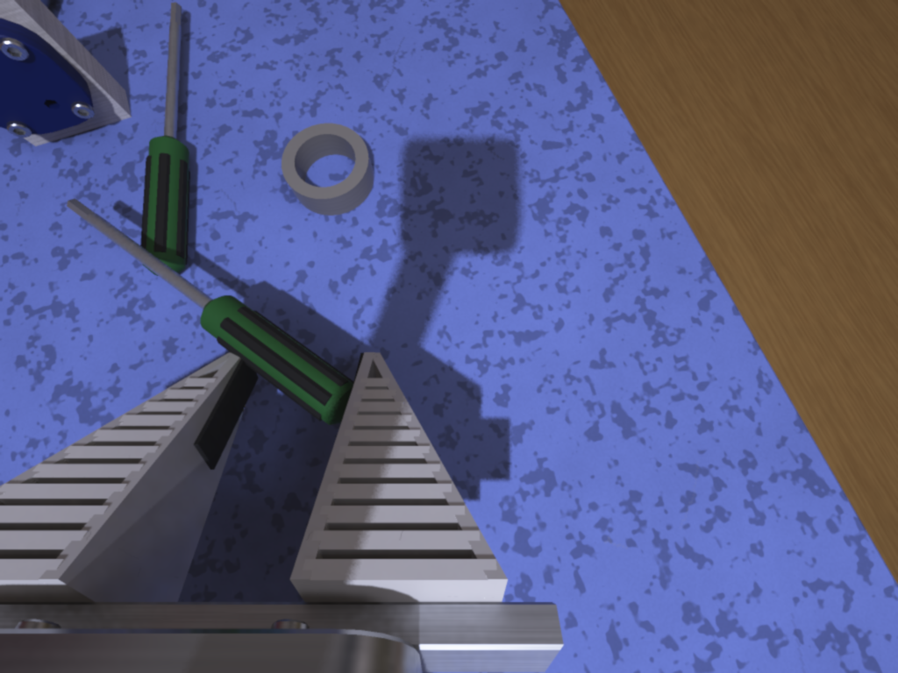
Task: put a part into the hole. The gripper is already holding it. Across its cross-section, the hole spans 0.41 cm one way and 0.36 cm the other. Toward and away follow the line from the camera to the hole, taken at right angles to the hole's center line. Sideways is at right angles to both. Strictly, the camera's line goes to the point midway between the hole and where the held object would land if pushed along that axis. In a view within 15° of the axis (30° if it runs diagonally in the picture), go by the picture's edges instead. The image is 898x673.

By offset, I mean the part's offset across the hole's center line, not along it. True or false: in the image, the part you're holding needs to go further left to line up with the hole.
True
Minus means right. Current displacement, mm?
-0.8 mm
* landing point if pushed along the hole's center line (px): (55, 105)
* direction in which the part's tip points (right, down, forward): [-0.82, -0.54, 0.21]
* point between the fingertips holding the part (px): (308, 365)
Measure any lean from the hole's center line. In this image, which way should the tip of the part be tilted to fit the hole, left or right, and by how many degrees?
Right, 24 degrees
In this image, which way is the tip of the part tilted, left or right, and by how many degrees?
Left, 24 degrees
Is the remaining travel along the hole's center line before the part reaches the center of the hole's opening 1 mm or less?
no
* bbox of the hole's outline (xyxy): [44, 99, 60, 109]
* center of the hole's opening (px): (52, 104)
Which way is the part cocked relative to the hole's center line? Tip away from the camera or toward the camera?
away
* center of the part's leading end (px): (73, 203)
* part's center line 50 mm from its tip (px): (181, 284)
